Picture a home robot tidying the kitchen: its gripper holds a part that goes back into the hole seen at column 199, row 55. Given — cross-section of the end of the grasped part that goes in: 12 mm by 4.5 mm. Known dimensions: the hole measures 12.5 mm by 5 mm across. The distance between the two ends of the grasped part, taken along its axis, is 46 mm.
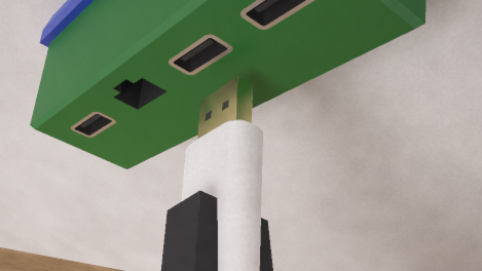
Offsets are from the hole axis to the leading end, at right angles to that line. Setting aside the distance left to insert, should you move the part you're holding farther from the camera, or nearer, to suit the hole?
Nearer

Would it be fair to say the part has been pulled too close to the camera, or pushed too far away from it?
pushed

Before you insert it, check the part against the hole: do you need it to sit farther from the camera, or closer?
Closer

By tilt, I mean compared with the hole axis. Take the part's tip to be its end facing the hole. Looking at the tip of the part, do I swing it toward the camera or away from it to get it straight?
Toward

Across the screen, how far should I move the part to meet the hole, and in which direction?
6.6 mm to the left

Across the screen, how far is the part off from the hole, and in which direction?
6.6 mm to the right

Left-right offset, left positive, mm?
-6.6 mm

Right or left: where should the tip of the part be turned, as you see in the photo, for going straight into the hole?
right

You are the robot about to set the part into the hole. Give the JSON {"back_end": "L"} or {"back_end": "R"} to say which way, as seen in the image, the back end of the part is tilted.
{"back_end": "R"}
